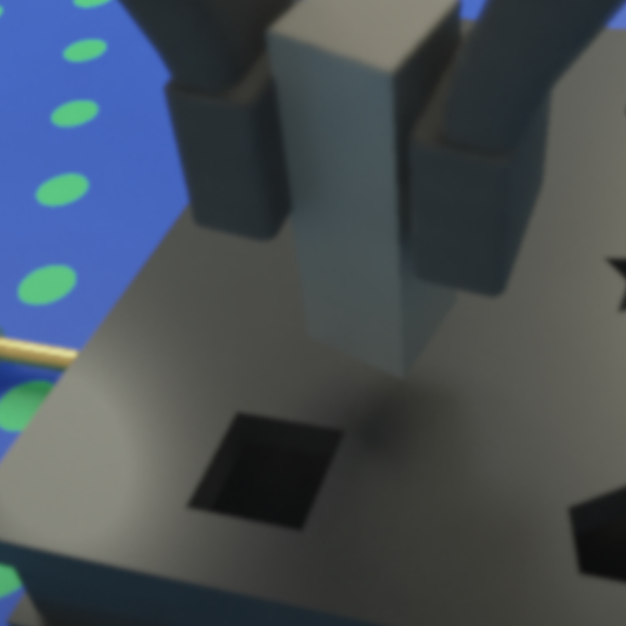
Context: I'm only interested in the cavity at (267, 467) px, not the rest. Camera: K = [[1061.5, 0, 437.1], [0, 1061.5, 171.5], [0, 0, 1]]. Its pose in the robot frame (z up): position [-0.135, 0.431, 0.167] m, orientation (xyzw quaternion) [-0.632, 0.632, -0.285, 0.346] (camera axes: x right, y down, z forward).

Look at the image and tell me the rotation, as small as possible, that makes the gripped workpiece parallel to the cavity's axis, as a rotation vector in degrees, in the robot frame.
[-5, 7, 0]
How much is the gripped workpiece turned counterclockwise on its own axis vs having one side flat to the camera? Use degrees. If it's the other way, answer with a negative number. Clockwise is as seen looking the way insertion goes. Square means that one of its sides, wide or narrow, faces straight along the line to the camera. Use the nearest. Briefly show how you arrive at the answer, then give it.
Across its tip, its midline runs from (337,299) to (430,340)
Square to the camera, that would run from (329,323) to (437,316)
So it's rolled about 33° clockwise
=> -33
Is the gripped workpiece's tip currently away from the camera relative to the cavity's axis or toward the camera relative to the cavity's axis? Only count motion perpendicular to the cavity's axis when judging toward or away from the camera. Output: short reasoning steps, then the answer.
Tip at (383,319), cavity at (267,467)
Gap along the axis ≈ 9.0 mm
Pushed straight in, it lands at (390,367)
Its miss has a component of 69.4 px away from the camera
Scale that way ≈ 5.93 px/mm
Offset = 69.4 / 5.93 = 11.7 mm
=> away
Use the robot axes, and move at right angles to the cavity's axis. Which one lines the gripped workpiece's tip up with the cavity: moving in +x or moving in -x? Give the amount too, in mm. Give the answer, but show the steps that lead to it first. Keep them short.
Move right ≈ -17.9 mm, along [0.27, -0.96, 0.00]
Move away from the camera ≈ -11.7 mm, along [0.96, 0.27, 0.00]
x: -17.9 × 0.27 + -11.7 × 0.96 = -16.1 mm
=> 16.1 mm -x
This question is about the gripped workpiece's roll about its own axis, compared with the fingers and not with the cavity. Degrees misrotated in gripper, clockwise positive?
+11°
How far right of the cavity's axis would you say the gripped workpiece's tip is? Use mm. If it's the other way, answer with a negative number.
17.9
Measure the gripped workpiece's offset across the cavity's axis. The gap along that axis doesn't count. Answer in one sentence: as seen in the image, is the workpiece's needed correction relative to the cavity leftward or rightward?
Its needed correction is leftward.
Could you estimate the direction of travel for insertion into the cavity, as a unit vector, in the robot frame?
[0.00, 0.00, -1.00]
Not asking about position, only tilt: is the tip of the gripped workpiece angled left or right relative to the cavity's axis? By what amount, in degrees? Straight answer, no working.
3° left
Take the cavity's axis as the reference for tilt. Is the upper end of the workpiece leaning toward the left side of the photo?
No
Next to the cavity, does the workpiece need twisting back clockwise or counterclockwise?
counterclockwise
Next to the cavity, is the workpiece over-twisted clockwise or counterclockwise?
clockwise
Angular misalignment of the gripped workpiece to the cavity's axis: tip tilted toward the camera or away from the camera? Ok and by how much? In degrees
8° away
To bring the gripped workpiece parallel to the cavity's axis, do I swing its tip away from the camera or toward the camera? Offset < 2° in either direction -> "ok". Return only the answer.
toward
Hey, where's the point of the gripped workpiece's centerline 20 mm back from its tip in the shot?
(377,212)
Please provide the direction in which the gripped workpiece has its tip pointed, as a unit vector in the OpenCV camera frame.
[0.00, 0.72, 0.69]
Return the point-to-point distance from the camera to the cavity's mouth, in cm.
13.8 cm
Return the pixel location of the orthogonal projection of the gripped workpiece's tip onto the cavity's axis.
(254,420)
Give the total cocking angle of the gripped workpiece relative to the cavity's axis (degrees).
8
